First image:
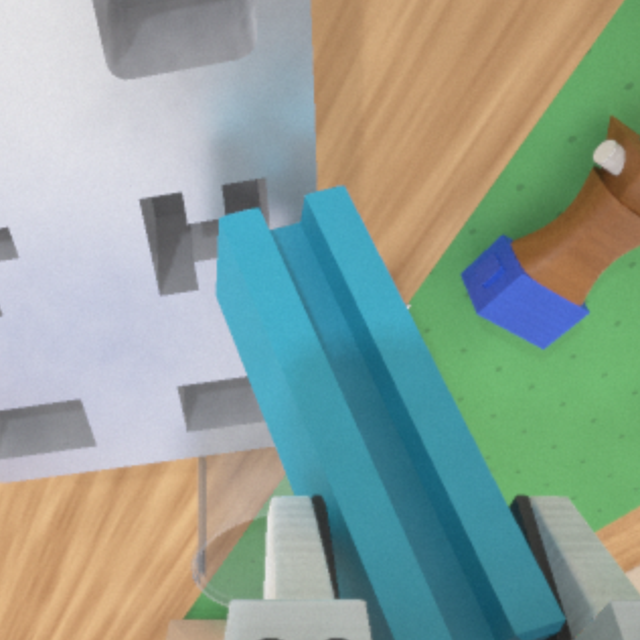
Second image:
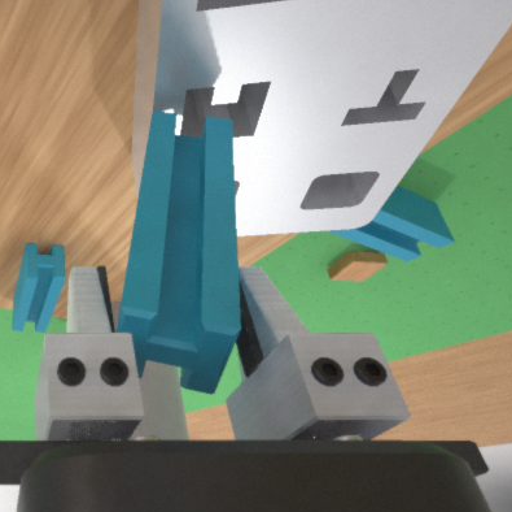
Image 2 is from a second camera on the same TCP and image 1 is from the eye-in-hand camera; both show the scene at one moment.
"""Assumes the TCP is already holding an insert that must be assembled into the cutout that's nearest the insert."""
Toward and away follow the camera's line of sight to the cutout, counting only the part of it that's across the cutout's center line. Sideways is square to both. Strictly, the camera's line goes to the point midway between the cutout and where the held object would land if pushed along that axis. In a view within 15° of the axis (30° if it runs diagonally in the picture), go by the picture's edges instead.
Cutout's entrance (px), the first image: (209, 240)
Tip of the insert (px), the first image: (274, 239)
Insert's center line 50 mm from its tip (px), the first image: (377, 470)
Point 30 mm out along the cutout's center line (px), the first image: (222, 342)
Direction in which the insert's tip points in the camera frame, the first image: [-0.28, -0.86, 0.43]
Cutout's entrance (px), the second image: (221, 113)
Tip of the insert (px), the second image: (184, 145)
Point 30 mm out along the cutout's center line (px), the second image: (241, 188)
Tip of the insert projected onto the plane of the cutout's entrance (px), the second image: (180, 126)
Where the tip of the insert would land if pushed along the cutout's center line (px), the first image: (269, 213)
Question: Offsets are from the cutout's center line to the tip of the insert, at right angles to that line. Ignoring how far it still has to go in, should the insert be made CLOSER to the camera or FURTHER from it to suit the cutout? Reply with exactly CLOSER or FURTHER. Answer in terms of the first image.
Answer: FURTHER
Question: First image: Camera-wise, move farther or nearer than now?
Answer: Farther
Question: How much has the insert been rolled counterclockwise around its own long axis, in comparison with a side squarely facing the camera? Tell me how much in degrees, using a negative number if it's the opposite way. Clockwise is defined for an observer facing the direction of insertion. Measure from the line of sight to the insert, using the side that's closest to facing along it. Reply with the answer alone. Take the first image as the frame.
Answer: -19
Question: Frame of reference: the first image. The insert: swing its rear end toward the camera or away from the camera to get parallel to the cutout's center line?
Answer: Toward
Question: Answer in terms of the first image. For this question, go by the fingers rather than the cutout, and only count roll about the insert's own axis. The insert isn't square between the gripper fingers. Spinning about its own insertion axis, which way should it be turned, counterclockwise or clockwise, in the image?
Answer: clockwise
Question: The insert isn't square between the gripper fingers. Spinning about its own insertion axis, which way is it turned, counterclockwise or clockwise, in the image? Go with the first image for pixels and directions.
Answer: counterclockwise
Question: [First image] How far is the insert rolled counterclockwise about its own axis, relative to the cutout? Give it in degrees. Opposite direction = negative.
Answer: -5
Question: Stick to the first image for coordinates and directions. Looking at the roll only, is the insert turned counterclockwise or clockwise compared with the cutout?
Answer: Clockwise
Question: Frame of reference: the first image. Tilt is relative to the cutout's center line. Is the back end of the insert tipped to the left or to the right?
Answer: right
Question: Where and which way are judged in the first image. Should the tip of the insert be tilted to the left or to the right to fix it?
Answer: The tip should be tilted to the right.
